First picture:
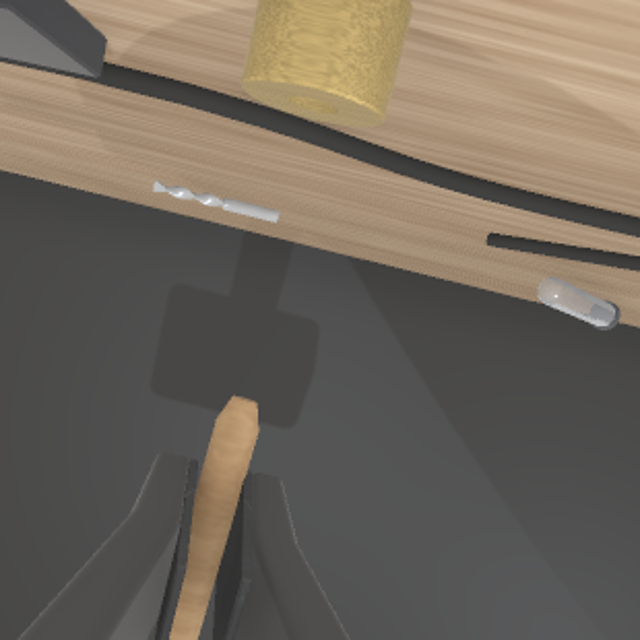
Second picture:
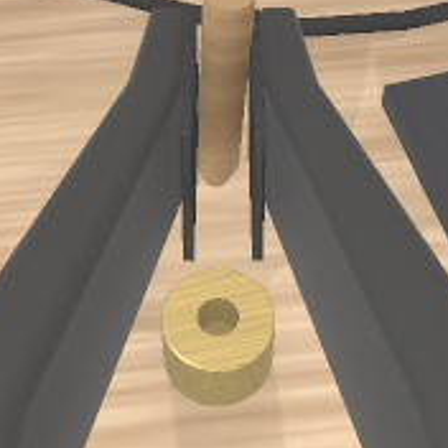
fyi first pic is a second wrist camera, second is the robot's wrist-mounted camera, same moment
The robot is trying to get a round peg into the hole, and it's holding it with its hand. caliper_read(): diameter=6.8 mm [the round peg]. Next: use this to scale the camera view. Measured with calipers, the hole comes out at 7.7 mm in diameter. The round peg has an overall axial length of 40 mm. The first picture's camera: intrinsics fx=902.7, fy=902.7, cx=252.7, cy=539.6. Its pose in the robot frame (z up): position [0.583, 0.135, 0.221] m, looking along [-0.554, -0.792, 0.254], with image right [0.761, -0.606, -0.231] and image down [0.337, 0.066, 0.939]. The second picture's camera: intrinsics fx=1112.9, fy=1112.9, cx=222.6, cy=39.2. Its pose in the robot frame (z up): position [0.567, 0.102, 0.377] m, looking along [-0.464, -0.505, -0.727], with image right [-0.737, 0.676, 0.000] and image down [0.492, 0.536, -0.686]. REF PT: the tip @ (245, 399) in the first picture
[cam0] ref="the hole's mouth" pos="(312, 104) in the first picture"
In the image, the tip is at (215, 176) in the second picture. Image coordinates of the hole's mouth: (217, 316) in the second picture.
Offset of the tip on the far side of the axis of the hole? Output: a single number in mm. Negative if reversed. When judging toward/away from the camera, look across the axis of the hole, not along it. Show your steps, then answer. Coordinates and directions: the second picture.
The second picture: tip at (215, 176), hole at (217, 316)
The first picture: tip at (245, 399), hole at (312, 104)
Let g be the gap along the axis, d the offset away from the second picture's camera, and s the offset to the right in the second picture
s ≈ -0.2 mm
In the second picture it looks 21.1 mm out along the axis: 0.49 g + 0.87 d = 21.1
In the first picture it looks 41.6 mm out along the axis: 0.98 g + 0.19 d - 0.01 s = 41.6
Solving: g = 42.4 mm, d = 0.4 mm
Answer: +0.4
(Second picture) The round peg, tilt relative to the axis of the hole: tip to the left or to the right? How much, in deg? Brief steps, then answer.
Tip at (215, 176)
30 mm back along its center line: (225, 43)
If it were straight, that would be at (214, 44)
The difference has a component of 11.2 px to the right
At about 7.39 px/mm, that's 11.2 / 7.39 = 1.5 mm
Its back end leans asin(1.5 / 30) = 3° that way, so its tip points to the left
Answer: 3° left
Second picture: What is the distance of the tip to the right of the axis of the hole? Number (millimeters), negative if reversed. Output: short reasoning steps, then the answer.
Tip at (215, 176), hole at (217, 316)
Gap along the axis ≈ 42.4 mm
Pushed straight in, it lands at (216, 315)
Its miss has a component of 1.1 px to the left
Scale that way ≈ 5.48 px/mm
Offset = 1.1 / 5.48 = 0.2 mm
Answer: -0.2
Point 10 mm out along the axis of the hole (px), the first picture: (295, 178)
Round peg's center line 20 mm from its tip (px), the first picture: (210, 521)
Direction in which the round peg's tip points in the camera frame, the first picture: [0.28, -0.93, -0.25]
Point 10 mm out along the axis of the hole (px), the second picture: (217, 288)
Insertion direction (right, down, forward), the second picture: [0.00, 0.69, 0.73]
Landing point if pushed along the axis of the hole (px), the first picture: (313, 105)
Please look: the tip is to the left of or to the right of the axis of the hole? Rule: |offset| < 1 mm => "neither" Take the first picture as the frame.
neither
